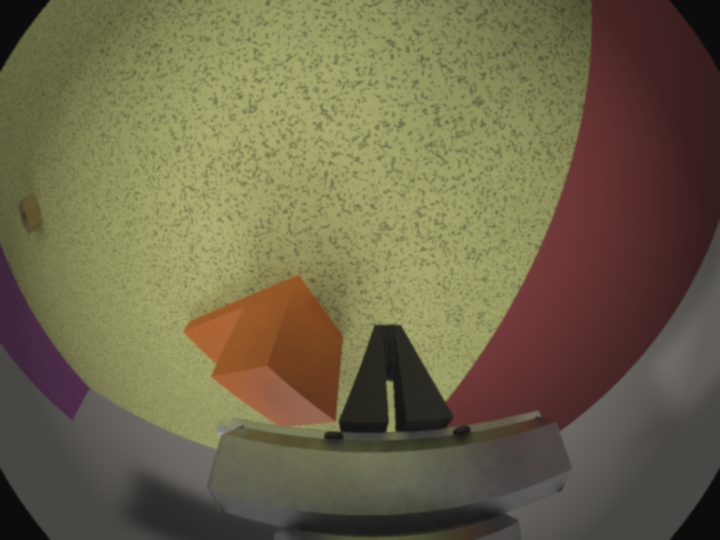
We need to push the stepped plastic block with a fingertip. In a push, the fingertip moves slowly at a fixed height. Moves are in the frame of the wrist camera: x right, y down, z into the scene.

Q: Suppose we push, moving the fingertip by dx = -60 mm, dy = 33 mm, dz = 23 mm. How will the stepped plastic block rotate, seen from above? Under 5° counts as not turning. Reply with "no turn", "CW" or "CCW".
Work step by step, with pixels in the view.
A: The push goes from [386, 334] to [272, 377].
In the view, it goes mostly left.
The center of mass is at [270, 350]. Projected to the push's height, it's at [260, 381].
The push's line passes through the center of mass.
Pushing left, through the center of mass, slides it with almost no turn.
Answer: no turn

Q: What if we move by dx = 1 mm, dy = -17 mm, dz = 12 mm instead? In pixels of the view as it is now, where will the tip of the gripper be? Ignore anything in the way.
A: [385, 292]

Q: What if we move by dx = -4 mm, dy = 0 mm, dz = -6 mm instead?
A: [376, 337]
